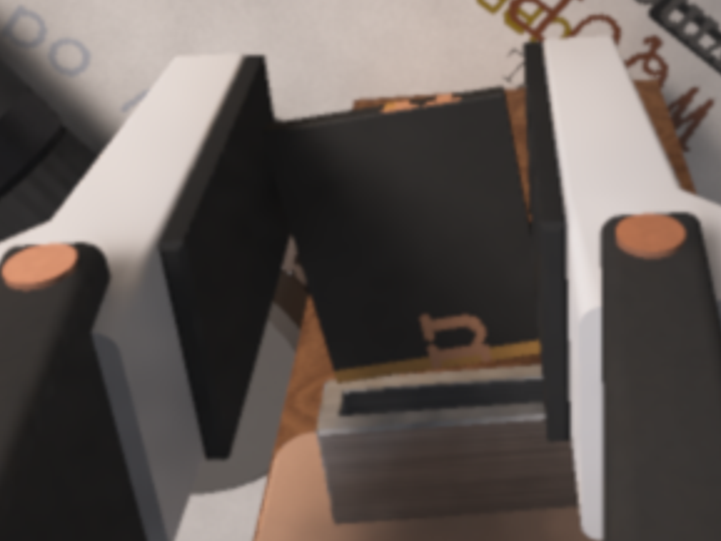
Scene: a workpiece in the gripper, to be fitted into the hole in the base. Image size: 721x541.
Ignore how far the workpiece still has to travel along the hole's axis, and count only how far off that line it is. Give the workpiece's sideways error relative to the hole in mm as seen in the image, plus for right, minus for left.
-1 mm
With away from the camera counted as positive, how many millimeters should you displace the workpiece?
-1 mm
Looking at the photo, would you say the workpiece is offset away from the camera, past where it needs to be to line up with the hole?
Yes
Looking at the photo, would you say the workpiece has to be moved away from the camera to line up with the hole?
No
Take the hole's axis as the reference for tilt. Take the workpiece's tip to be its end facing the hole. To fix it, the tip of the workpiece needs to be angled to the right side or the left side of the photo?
It needs to be angled to the left side.
